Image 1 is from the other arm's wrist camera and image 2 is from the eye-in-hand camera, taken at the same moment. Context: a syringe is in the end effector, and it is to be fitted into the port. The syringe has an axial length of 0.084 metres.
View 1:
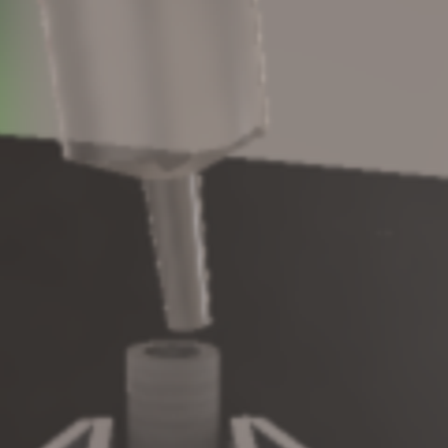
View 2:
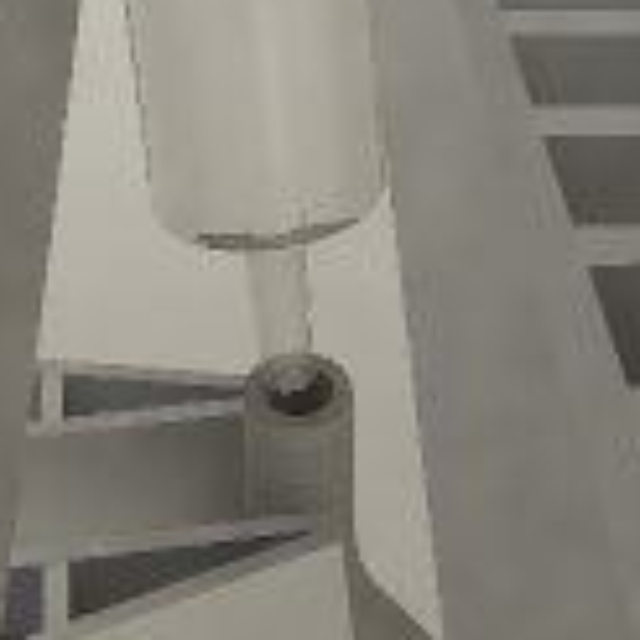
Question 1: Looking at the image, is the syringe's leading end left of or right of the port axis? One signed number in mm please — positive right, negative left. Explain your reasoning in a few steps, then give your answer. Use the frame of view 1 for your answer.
Leading end at (189, 324), port at (173, 351)
Gap along the axis ≈ 3.1 mm
Pushed straight in, it lands at (189, 353)
Its miss has a component of 16.0 px right
Scale that way ≈ 9.49 px/mm
Offset = 16.0 / 9.49 = 1.7 mm
So: +1.7
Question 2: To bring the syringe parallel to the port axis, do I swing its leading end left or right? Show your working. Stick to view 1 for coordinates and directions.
Leading end at (189, 324)
20 mm back along its center line: (164, 125)
If it were straight, that would be at (189, 122)
The difference has a component of 24.9 px left
At about 10.24 px/mm, that's 24.9 / 10.24 = 2.4 mm
Its back end leans asin(2.4 / 20) = 7° that way, so its leading end points right
So: left
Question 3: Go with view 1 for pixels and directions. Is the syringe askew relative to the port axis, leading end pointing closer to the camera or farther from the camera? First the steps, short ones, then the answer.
If it were straight, the syringe would be seen about 78° from end-on
It's seen about 75° from end-on
Its back end leans 78 - 75 = 3° closer to the camera, so its leading end points farther from the camera
So: farther
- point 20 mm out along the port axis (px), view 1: (172, 154)
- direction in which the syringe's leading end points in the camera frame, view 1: [0.12, 0.91, 0.40]
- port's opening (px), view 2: (298, 389)
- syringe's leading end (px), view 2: (288, 376)
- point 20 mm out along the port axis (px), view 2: (293, 201)
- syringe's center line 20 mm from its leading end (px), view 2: (266, 169)
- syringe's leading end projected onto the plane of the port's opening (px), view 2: (289, 404)
